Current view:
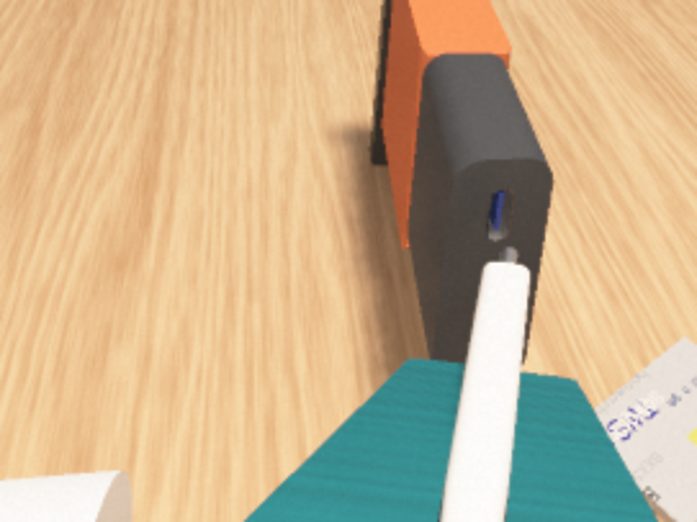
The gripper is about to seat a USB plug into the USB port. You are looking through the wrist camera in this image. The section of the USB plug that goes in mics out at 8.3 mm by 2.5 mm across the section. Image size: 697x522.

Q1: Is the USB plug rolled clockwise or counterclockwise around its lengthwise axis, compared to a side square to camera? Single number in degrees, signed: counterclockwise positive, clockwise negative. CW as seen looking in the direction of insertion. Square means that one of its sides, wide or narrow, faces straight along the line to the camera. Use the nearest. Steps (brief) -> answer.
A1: Across its tip, its midline runs from (498, 269) to (515, 271)
Square to the camera, that would run from (498, 269) to (515, 271)
So it's rolled about 0°
So: 0

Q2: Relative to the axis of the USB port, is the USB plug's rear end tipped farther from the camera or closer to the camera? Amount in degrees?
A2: 8° closer

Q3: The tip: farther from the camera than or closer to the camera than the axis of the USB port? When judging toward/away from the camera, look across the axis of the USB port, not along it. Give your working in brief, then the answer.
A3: Tip at (506, 270), USB port at (500, 214)
Gap along the axis ≈ 7.1 mm
Pushed straight in, it lands at (496, 238)
Its miss has a component of 20.6 px farther from the camera
Scale that way ≈ 5.34 px/mm
Offset = 20.6 / 5.34 = 3.9 mm
So: farther

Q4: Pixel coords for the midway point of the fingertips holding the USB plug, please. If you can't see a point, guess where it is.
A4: (490, 384)

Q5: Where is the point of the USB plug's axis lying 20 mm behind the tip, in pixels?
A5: (491, 379)

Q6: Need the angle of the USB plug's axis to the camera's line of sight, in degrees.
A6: 38

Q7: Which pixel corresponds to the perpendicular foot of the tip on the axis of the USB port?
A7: (510, 246)
